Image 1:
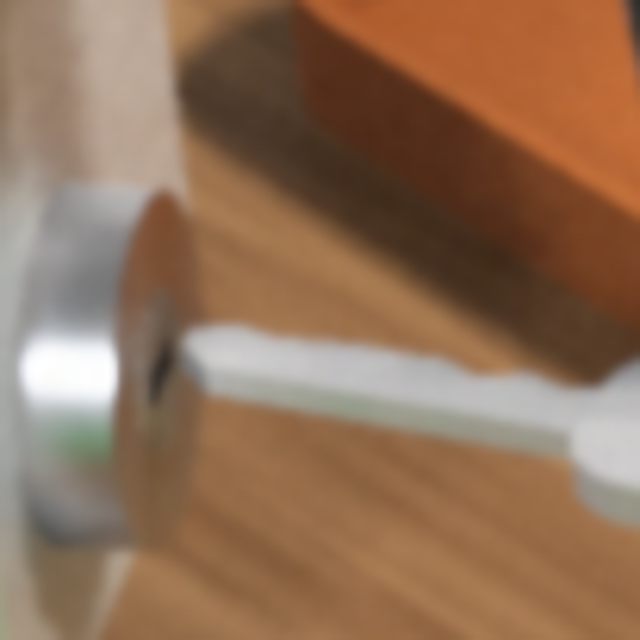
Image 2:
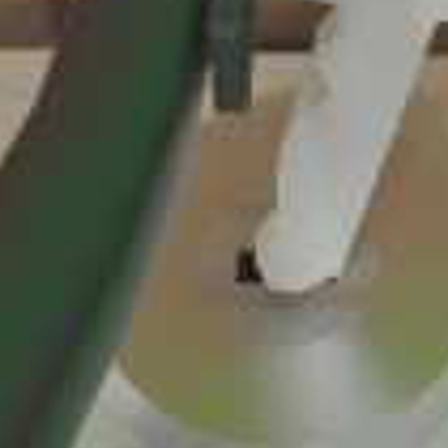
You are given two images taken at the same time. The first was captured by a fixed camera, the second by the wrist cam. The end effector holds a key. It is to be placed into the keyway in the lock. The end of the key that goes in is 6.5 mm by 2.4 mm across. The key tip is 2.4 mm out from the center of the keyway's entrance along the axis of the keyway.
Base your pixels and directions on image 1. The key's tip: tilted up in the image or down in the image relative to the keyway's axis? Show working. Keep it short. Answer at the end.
Tip at [188, 349]
30 mm back along its center line: [568, 419]
If it were straight, that would be at [592, 373]
The difference has a component of 46.9 px down in the image
At about 13.62 px/mm, that's 46.9 / 13.62 = 3.4 mm
Its back end leans asin(3.4 / 30) = 7° that way, so its tip points up in the image
Answer: Up
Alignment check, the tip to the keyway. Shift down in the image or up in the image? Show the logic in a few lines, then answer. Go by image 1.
Tip at [188, 349], keyway at [159, 372]
Gap along the axis ≈ 2.4 mm
Pushed straight in, it lands at [156, 347]
Its miss has a component of 24.0 px up in the image
Scale that way ≈ 13.53 px/mm
Offset = 24.0 / 13.53 = 1.8 mm
Answer: Down
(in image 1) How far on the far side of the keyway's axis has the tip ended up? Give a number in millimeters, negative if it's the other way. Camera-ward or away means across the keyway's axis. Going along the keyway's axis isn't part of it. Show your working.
Image 1: tip at [188, 349], keyway at [159, 372]
Image 2: tip at [284, 274], keyway at [286, 266]
Let g be the gap along the axis, d the offset away from image 1's camera, and s the offset downward in image 1
s ≈ -1.8 mm
In image 1 it looks 2.0 mm out along the axis: 0.97 g + 0.25 d = 2.0
In image 2 it looks -0.1 mm across the axis (right is positive): -0.78 d + 0.62 s = -0.1
Solving: g = 2.4 mm, d = -1.3 mm
Answer: -1.3
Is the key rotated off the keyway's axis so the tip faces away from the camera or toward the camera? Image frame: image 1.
Away
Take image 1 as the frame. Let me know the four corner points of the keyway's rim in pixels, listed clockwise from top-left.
[168, 332], [172, 363], [150, 412], [146, 381]
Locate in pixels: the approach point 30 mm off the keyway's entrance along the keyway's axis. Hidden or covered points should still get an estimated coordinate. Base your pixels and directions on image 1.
[562, 395]
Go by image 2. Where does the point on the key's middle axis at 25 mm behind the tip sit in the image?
[361, 57]
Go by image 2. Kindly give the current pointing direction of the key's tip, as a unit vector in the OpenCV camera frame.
[-0.22, 0.69, 0.69]
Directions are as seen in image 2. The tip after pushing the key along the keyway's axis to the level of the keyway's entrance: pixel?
[285, 294]
